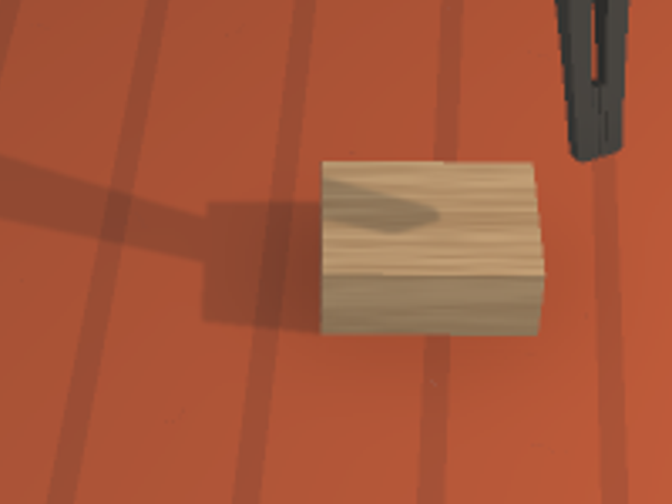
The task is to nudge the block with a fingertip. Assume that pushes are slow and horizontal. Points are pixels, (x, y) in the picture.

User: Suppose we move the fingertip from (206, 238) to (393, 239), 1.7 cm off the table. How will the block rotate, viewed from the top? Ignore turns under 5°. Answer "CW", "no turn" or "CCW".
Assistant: no turn
